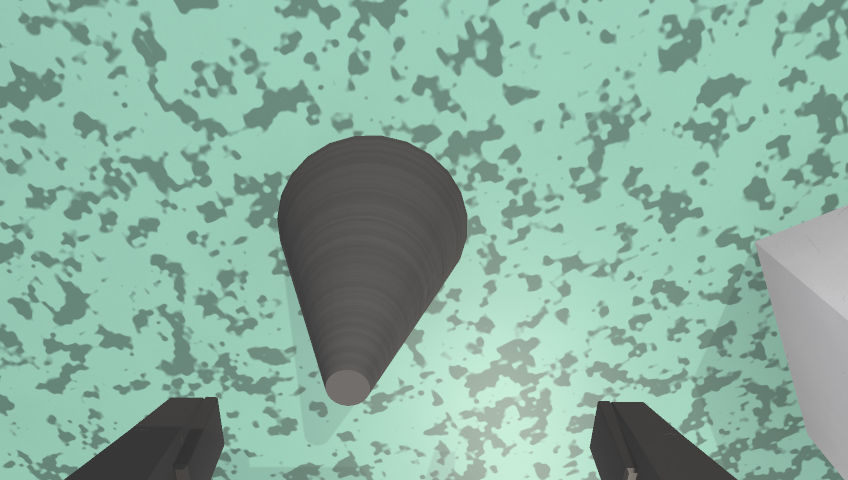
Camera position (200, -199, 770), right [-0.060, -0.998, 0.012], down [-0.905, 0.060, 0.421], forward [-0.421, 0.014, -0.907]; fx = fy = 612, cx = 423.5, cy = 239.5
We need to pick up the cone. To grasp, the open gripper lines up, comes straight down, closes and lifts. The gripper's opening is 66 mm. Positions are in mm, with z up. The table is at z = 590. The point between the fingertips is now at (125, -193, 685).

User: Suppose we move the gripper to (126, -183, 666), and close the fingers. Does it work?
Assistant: Yes
